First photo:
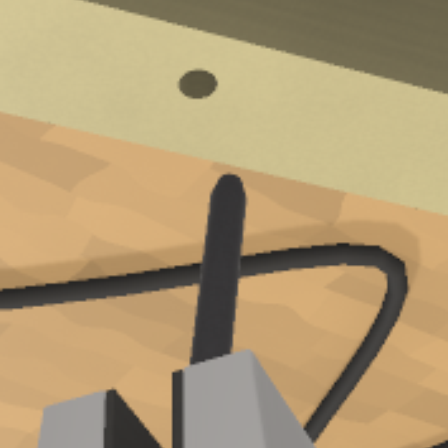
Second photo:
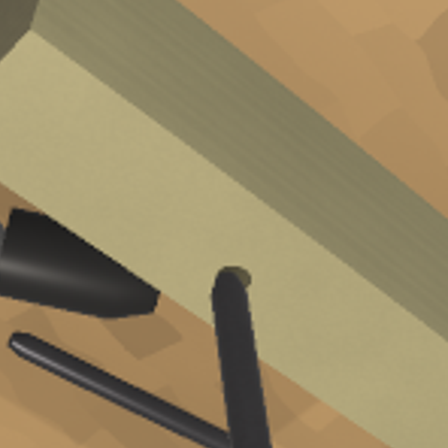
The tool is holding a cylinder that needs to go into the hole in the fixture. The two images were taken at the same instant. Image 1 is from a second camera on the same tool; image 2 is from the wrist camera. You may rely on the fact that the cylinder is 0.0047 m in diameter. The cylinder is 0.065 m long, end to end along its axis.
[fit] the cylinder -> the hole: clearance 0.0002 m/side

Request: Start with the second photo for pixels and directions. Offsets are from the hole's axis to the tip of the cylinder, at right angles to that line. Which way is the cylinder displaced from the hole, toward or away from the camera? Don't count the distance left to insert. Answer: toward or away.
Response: toward

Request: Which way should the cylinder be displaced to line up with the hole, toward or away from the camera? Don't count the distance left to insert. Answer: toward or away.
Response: away

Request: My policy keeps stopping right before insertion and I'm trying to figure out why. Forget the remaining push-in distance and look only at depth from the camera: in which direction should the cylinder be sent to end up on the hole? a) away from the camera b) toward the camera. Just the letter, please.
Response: a

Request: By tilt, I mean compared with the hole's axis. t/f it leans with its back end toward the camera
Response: false

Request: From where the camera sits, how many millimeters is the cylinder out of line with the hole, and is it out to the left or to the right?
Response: 1 mm, to the left

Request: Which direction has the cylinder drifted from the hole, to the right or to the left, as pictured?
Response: It has drifted to the left.

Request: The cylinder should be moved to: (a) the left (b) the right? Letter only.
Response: b

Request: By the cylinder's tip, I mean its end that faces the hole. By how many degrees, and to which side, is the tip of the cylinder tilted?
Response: 7° to the left
